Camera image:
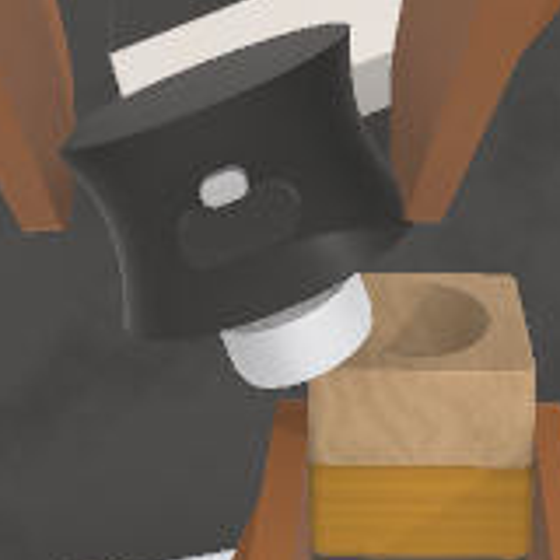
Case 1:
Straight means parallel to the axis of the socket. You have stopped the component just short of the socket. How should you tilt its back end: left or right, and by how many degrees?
Right, 21°
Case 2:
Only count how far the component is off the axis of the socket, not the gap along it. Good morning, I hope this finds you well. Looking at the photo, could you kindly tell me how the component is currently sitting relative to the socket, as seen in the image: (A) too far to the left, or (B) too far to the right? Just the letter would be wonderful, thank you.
A
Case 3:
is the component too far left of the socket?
yes
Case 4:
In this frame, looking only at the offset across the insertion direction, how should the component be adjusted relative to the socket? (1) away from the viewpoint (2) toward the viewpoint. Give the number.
1
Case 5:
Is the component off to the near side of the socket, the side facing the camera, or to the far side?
near
